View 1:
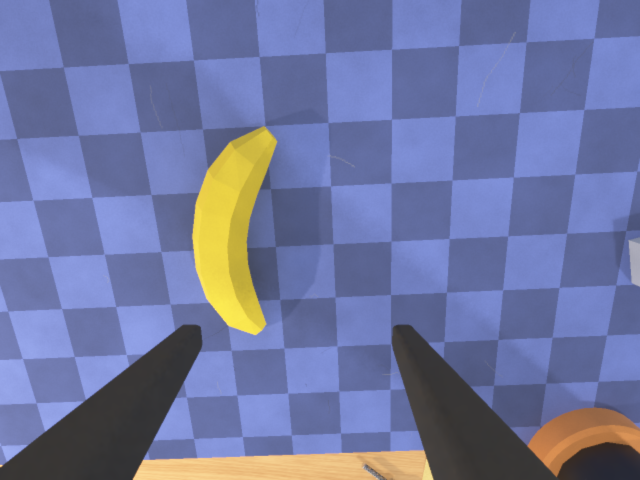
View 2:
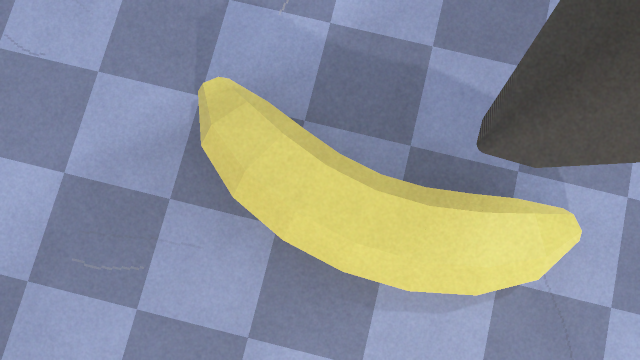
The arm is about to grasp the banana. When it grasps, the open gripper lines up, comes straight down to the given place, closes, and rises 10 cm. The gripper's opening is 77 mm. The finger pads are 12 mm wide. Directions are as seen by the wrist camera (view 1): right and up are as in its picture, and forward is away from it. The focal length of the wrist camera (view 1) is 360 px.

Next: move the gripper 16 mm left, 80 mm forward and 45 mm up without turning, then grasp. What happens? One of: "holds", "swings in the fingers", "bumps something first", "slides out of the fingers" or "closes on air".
bumps something first

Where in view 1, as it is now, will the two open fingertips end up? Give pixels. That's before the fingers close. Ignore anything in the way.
(217, 229) and (340, 229)

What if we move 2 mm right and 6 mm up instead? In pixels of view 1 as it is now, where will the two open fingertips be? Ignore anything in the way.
(207, 321) and (397, 321)

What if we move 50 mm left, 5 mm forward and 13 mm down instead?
(87, 362) and (271, 362)

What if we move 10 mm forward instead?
(208, 329) and (387, 330)
